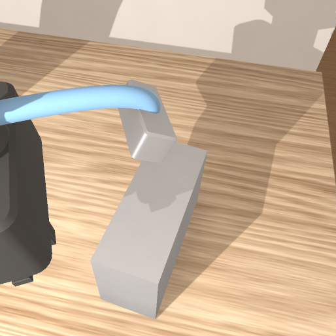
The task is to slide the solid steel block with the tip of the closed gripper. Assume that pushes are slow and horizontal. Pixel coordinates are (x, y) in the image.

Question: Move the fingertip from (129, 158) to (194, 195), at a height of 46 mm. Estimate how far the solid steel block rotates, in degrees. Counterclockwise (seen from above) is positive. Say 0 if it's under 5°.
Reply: -41
